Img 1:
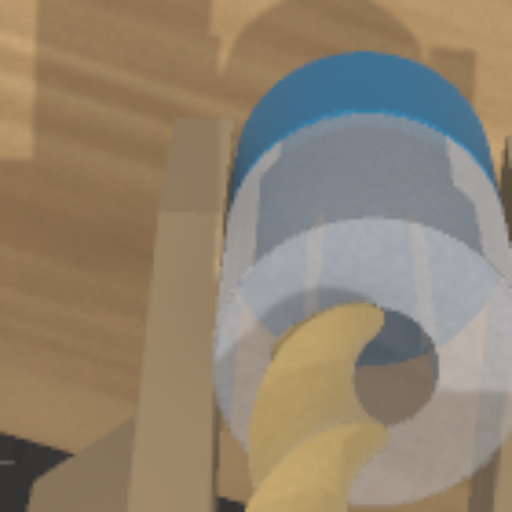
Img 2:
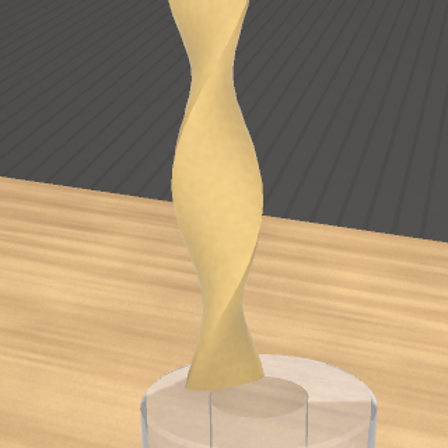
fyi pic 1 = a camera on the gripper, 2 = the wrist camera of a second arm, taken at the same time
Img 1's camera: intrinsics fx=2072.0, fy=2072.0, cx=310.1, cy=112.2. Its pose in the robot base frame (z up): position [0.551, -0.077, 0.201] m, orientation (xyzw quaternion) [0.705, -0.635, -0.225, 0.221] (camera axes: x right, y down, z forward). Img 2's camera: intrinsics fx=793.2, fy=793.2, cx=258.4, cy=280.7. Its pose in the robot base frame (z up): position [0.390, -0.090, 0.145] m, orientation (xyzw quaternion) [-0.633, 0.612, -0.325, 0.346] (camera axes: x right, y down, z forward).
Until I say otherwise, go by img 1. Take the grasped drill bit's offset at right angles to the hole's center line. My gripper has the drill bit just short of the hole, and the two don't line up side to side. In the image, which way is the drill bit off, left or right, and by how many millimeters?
Left, 3.1 mm
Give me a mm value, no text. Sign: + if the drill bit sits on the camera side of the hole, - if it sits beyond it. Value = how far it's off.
2.8
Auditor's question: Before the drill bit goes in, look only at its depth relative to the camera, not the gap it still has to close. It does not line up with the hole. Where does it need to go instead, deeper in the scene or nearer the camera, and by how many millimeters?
Deeper in the scene, 2.8 mm
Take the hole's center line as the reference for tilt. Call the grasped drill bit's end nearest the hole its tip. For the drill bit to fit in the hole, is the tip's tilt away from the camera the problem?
Yes
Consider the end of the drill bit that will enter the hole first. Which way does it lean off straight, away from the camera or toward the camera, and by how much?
Away from the camera, 7°
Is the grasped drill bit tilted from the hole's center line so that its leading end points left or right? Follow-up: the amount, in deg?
Right, 1 degree
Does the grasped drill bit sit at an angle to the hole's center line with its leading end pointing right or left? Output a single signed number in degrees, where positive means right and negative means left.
1
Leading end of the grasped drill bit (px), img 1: (327, 336)
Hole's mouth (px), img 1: (371, 368)
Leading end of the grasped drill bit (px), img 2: (225, 381)
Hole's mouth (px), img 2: (258, 395)
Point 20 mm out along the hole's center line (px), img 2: (258, 192)
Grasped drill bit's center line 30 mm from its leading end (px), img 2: (212, 74)
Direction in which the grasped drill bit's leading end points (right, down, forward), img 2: [0.04, 0.99, 0.17]
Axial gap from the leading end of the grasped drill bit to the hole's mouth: 0.4 mm
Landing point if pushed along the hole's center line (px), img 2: (225, 385)
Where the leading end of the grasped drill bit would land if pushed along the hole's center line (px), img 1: (327, 334)
